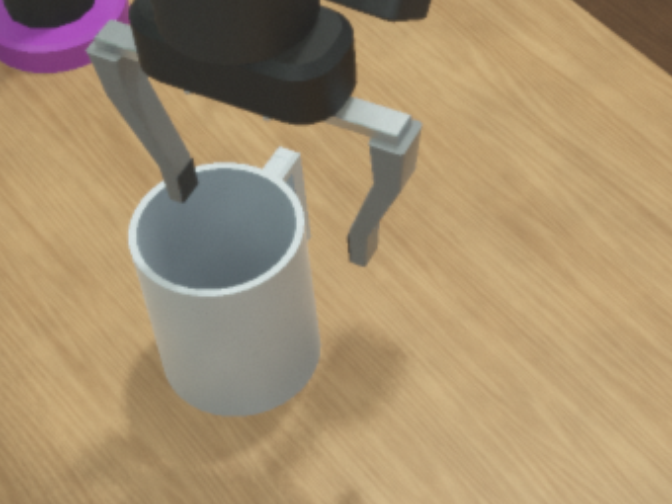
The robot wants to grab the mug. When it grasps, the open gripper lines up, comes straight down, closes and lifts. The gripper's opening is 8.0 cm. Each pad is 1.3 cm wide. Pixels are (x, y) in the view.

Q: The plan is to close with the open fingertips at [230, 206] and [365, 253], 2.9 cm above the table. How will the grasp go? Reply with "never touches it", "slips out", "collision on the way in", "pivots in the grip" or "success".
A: success
